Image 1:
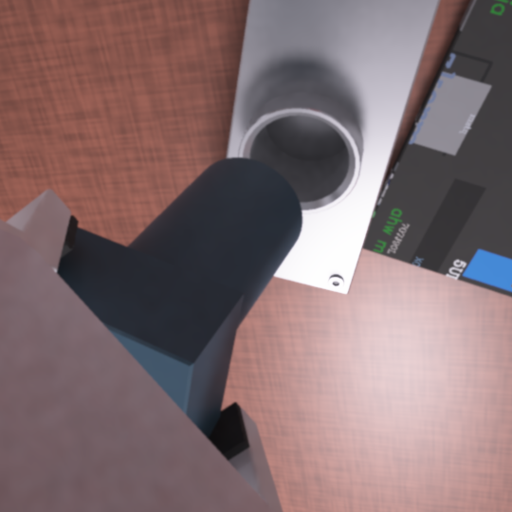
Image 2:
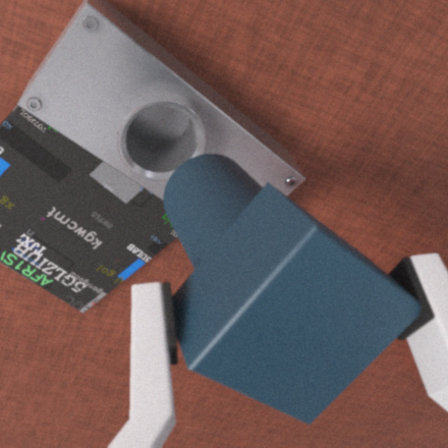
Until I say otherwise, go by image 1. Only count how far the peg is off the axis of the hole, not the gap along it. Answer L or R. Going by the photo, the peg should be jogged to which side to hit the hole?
R
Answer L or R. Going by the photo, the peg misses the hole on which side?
L
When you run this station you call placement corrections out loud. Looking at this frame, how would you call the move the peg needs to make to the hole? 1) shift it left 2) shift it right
2
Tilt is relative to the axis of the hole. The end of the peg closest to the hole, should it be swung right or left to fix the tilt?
It should be swung left.
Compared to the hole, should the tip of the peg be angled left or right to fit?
Left.
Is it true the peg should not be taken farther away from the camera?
No
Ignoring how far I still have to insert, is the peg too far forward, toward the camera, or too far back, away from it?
It's too far forward.
